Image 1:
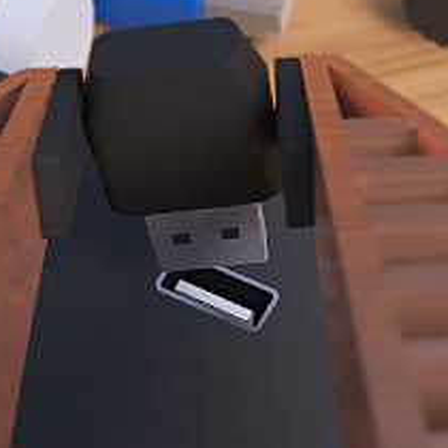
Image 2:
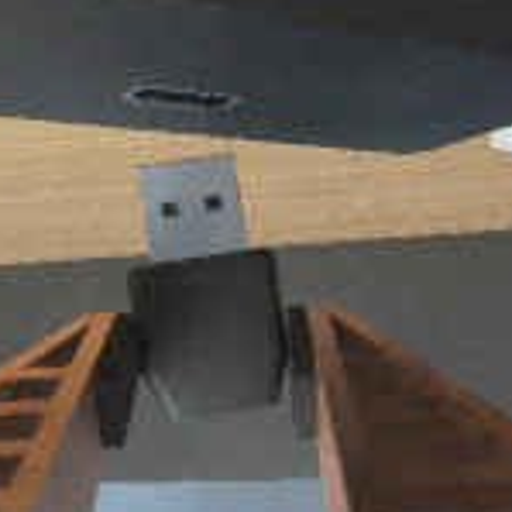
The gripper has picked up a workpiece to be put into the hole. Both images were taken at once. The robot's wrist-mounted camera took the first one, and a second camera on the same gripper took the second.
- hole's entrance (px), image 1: (216, 290)
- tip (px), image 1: (213, 252)
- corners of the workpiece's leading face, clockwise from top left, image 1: (160, 242), (266, 231), (268, 262), (160, 274)
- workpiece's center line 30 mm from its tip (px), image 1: (165, 53)
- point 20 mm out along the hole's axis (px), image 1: (207, 185)
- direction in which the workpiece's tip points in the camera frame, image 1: [0.11, 0.69, 0.72]
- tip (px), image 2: (185, 161)
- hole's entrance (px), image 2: (182, 98)
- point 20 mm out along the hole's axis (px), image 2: (190, 261)
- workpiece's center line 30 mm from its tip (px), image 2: (222, 402)
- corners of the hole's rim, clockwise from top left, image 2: (125, 97), (142, 86), (238, 98), (218, 108)
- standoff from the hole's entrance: 0.008 m
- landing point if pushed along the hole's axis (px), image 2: (182, 98)
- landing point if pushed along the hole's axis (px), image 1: (217, 290)
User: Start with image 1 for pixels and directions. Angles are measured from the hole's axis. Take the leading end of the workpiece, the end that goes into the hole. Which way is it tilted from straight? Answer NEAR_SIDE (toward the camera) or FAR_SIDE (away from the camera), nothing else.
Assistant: NEAR_SIDE
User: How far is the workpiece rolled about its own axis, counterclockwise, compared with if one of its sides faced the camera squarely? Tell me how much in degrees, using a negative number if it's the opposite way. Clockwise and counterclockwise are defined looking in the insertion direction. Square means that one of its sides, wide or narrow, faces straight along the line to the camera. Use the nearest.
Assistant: -10
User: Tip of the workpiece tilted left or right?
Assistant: Right
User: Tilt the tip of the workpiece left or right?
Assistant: Left
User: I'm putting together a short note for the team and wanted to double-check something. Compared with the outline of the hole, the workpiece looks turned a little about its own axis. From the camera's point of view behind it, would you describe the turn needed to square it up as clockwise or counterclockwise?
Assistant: Clockwise
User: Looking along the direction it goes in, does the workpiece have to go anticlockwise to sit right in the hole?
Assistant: No
